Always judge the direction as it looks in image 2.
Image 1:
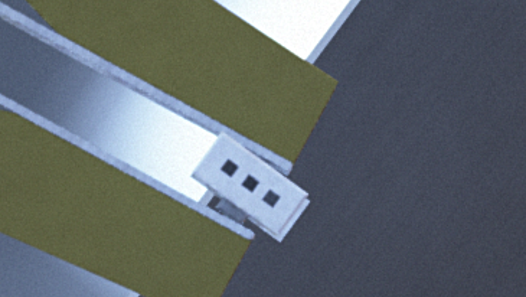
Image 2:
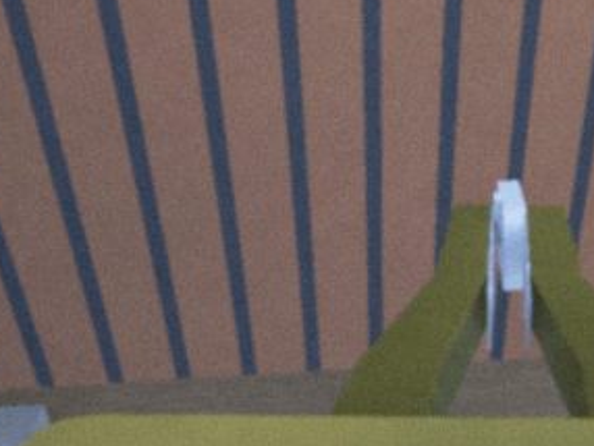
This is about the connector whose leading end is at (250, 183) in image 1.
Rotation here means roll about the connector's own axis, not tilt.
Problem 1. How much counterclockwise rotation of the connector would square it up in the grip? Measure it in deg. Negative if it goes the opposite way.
-7
